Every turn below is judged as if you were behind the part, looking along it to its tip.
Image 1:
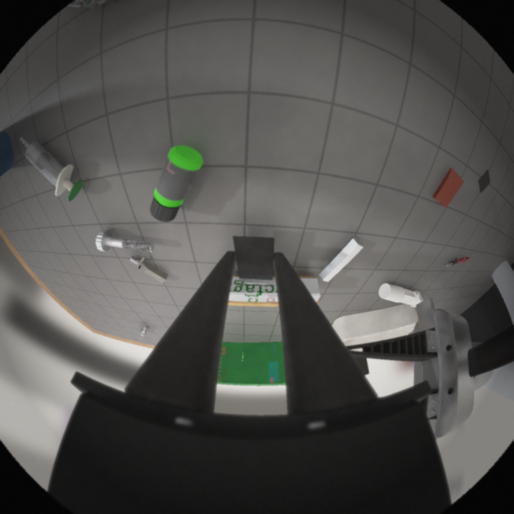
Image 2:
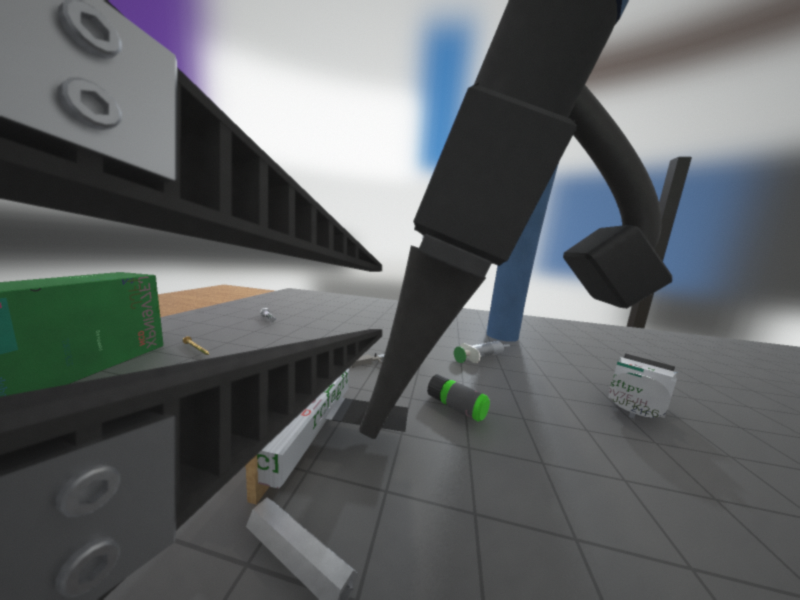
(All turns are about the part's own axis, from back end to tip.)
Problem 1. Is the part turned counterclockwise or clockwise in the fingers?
clockwise
